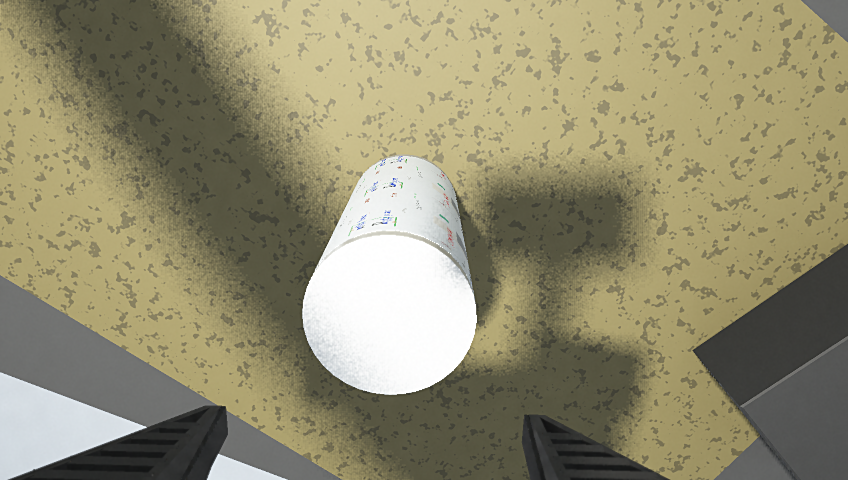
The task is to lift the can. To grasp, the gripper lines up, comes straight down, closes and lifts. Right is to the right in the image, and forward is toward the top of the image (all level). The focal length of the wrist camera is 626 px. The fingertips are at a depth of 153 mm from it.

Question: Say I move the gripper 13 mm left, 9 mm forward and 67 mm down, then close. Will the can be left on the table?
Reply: Yes.

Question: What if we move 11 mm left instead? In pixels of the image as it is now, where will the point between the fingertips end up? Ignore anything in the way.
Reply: [330, 425]

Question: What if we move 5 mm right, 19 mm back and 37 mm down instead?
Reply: [401, 406]

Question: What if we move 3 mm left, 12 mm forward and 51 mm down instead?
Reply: [379, 294]

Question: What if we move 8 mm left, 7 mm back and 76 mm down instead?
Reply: [370, 317]
